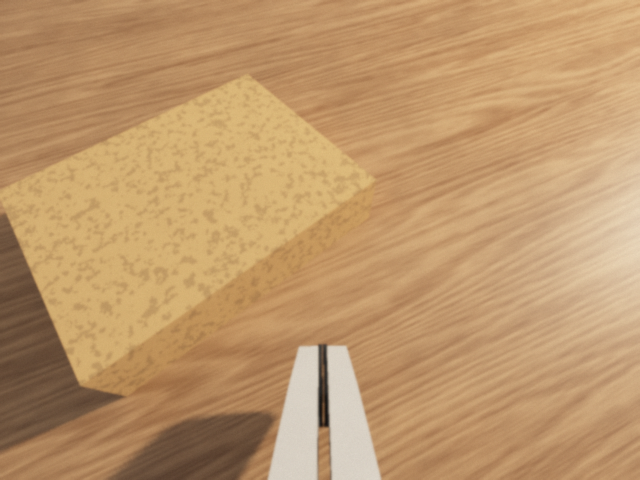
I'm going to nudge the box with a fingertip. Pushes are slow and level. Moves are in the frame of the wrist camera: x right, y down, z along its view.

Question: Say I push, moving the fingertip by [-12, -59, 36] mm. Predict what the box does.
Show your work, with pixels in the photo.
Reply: The push goes from [322, 358] to [292, 183].
In the photo, it goes mostly up.
The center of mass is at [198, 205]. Projected to the push's height, it's at [196, 201].
The push's line passes right of the center of mass.
Pushing up, right of the center of mass, turns it counterclockwise.
Answer: It slides, and turns counterclockwise by about 25° (seen from above).

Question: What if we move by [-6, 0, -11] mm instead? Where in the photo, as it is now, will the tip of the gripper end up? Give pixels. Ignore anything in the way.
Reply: [302, 373]

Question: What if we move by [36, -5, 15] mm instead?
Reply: [426, 330]
